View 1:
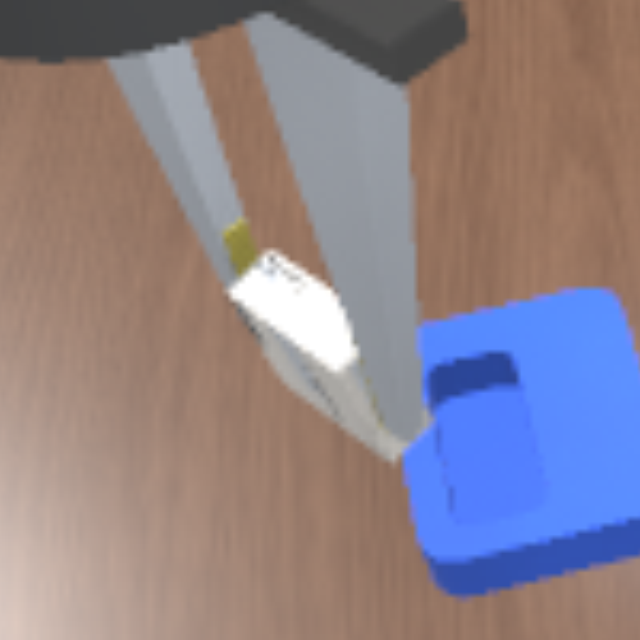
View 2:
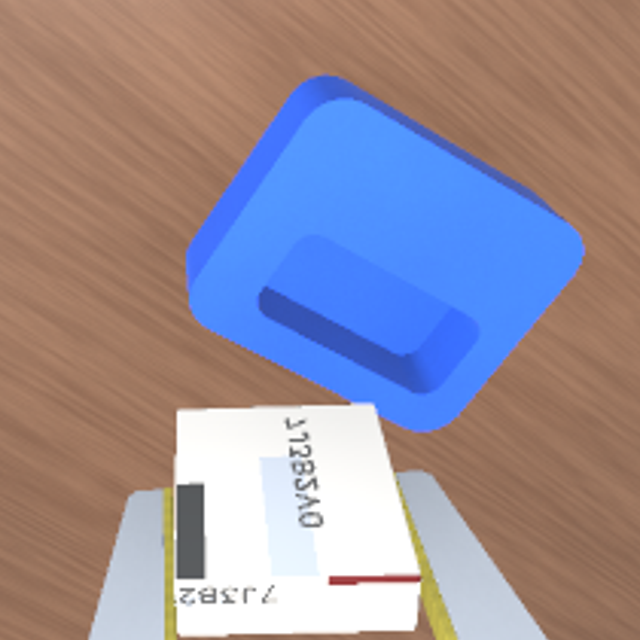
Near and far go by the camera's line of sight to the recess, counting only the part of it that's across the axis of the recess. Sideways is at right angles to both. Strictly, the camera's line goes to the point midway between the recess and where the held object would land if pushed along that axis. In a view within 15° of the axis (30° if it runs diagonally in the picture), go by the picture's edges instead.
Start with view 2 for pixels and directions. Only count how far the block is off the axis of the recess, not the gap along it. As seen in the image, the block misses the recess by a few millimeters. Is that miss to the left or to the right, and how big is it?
To the left, 19.0 mm
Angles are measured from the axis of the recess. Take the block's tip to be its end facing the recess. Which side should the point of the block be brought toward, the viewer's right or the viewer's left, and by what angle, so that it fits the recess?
The viewer's left, 5°
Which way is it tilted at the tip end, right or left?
right
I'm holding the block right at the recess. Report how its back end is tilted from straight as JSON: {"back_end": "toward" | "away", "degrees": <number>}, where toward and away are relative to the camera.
{"back_end": "away", "degrees": 6}
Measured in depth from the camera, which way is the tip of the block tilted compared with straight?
Toward the camera
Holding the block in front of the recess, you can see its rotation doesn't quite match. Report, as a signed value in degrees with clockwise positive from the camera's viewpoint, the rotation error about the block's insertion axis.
-35 degrees
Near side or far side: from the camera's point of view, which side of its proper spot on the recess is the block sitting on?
Far side
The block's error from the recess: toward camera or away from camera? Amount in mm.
Away from camera, 7.6 mm.
